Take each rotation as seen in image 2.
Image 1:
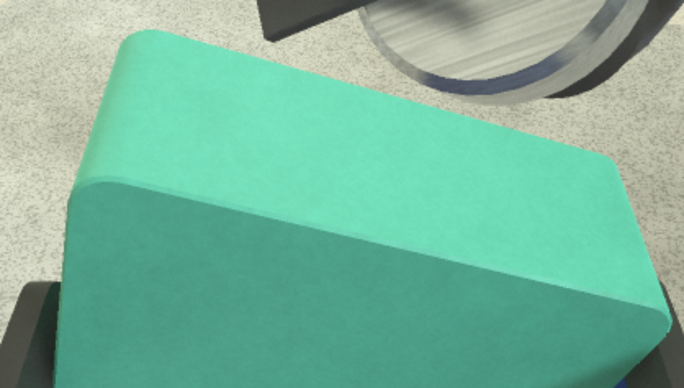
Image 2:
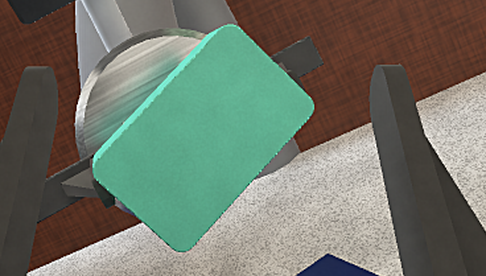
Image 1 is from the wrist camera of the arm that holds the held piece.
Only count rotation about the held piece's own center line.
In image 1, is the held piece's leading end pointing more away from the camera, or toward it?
Away

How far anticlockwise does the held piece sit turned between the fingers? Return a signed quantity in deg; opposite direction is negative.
+18

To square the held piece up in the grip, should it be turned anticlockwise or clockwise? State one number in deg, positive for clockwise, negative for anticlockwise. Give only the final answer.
+18
